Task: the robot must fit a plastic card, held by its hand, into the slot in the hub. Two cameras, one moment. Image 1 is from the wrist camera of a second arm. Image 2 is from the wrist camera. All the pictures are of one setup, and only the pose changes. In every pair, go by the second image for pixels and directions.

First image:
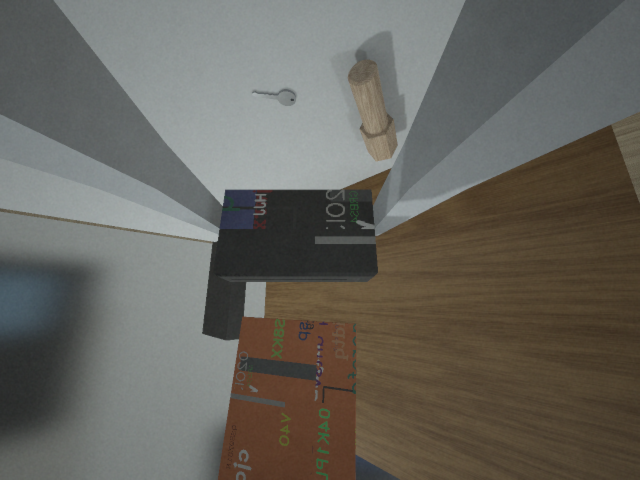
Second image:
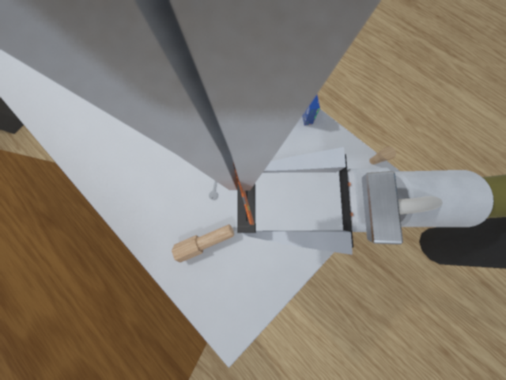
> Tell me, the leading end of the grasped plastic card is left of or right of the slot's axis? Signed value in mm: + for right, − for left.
0.2
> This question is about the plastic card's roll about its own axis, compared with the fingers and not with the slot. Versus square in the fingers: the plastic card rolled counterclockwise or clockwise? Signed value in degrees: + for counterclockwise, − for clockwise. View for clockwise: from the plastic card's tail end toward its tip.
16
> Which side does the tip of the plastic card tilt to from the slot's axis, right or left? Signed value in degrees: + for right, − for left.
0
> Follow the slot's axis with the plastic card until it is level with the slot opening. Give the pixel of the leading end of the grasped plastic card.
(247, 199)
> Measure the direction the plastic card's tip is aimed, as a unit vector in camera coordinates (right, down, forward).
[0.02, 0.20, 0.98]

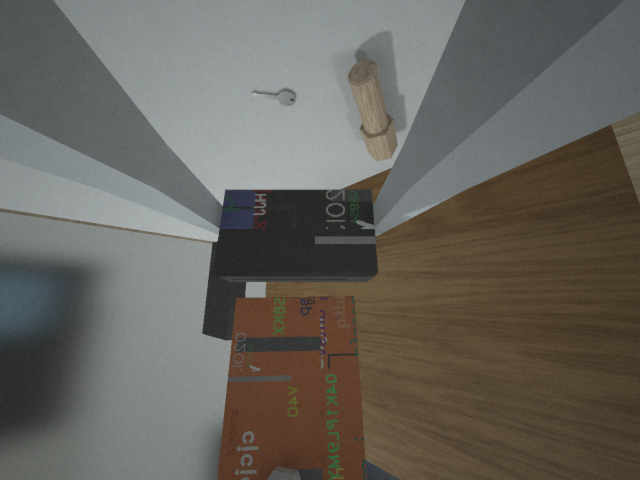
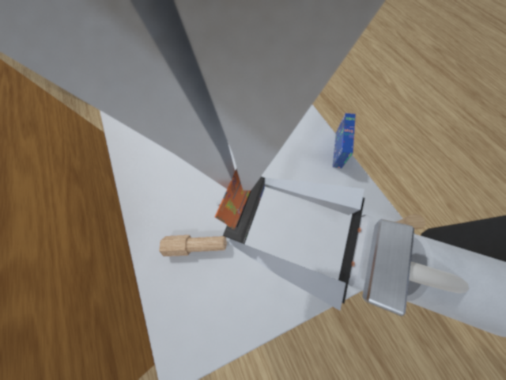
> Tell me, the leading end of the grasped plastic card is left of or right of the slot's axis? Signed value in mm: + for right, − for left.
-1.1
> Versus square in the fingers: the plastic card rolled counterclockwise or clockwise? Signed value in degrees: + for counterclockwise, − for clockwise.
-22
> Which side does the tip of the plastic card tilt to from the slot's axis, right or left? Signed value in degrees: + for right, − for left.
-1
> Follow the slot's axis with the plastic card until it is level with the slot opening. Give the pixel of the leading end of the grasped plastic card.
(245, 205)
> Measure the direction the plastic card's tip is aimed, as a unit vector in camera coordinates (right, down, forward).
[0.02, 0.28, 0.96]

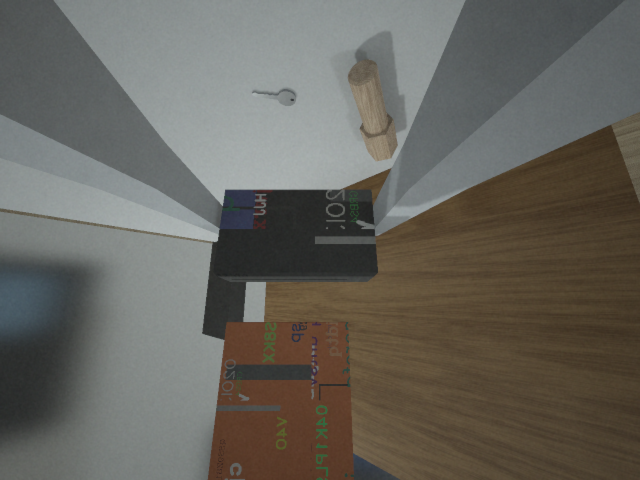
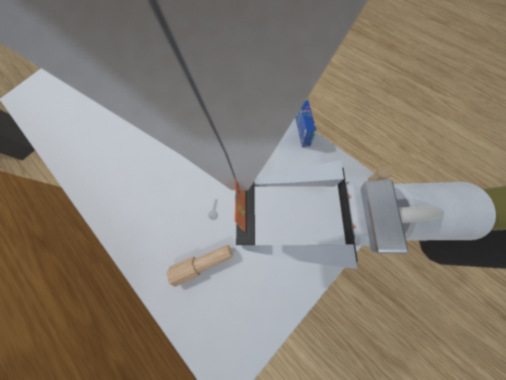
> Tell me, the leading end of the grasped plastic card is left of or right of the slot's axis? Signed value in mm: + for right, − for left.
0.0
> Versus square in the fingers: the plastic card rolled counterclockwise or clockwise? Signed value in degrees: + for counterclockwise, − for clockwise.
0
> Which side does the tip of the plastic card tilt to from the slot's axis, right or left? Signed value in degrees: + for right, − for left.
0
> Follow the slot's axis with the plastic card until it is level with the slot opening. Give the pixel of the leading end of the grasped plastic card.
(246, 206)
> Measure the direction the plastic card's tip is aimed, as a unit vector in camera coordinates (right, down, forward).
[0.02, 0.28, 0.96]

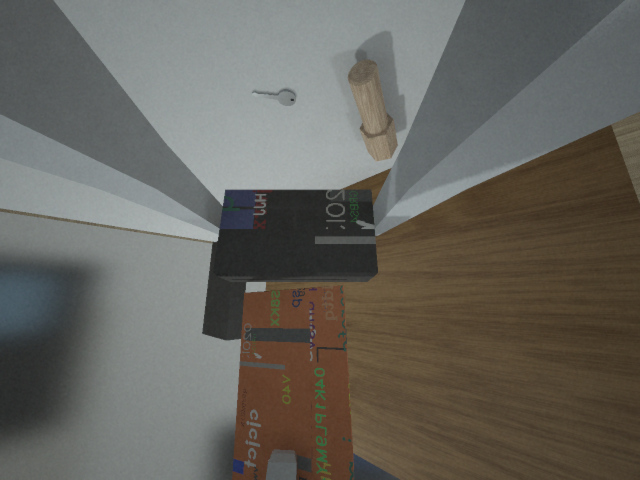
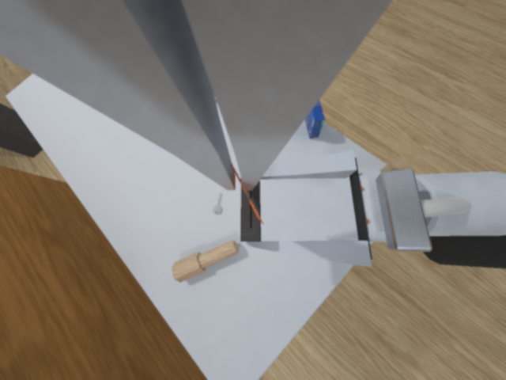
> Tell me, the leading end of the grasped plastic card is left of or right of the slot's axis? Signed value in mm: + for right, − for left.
0.2
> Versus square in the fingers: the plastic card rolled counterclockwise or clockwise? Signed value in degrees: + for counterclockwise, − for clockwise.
27
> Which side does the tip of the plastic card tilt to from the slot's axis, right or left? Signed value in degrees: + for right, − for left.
2
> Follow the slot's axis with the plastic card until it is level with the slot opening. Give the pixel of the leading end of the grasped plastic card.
(251, 200)
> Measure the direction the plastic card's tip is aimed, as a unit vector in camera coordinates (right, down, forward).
[0.08, 0.23, 0.97]
